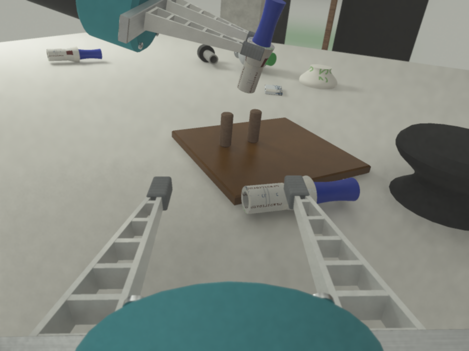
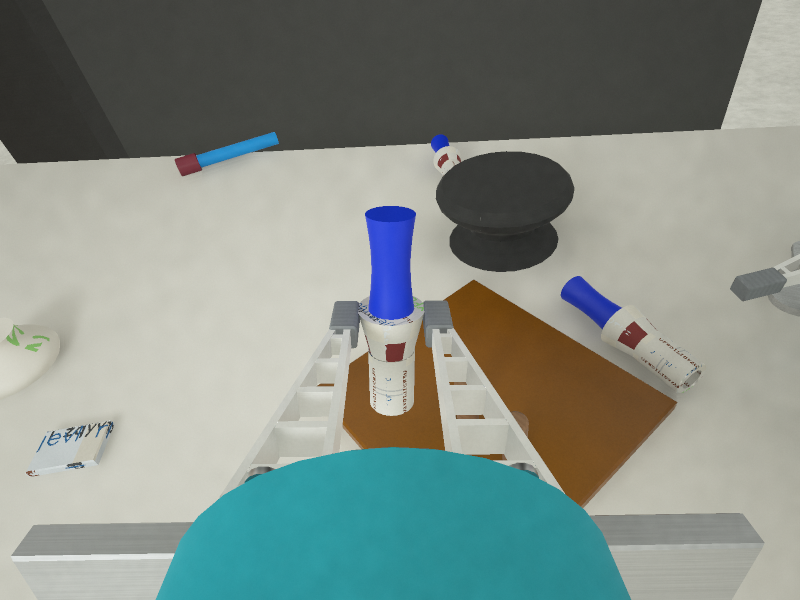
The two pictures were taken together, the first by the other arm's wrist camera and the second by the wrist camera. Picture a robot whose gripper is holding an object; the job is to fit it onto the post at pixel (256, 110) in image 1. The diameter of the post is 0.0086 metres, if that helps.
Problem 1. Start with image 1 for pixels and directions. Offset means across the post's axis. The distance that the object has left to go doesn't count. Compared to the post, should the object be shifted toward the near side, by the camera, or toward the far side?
Toward the near side, 26.6 mm.
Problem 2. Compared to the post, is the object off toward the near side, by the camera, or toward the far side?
Toward the far side, 26.6 mm.
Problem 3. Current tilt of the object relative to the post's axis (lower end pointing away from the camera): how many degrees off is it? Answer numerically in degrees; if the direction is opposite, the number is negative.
9
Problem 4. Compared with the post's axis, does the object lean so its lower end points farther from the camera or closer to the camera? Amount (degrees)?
9 degrees farther
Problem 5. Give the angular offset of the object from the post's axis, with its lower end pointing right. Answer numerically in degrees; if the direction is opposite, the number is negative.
-13
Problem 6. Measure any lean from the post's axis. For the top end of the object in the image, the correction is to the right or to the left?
left
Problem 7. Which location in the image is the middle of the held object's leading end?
(245, 88)
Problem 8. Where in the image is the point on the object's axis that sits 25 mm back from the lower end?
(256, 58)
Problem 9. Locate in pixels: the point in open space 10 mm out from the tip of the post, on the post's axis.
(257, 96)
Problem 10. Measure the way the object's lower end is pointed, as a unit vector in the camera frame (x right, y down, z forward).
[-0.29, 0.74, 0.61]
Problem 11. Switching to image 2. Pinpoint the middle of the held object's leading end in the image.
(392, 401)
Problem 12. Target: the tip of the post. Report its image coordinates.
(465, 380)
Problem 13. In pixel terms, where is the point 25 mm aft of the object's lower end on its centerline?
(391, 338)
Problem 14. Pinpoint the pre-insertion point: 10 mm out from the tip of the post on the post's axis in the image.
(464, 362)
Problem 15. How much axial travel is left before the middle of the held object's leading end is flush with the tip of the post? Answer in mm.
7.8 mm
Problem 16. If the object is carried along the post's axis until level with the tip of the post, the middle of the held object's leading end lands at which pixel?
(395, 414)
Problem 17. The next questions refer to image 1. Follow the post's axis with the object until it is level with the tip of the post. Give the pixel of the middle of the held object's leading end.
(244, 98)
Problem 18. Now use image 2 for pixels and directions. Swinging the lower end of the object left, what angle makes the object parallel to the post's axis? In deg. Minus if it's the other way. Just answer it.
-9
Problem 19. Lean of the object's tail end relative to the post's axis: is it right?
yes
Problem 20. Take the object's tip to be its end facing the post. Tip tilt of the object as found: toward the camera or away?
As found, the tip is tilted 13° toward the camera.
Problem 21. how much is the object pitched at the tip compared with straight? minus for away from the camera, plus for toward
+13°
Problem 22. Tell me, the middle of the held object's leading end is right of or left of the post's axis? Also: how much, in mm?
26.4 mm left
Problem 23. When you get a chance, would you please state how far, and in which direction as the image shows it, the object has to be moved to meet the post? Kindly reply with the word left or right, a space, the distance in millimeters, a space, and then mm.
right 26.4 mm
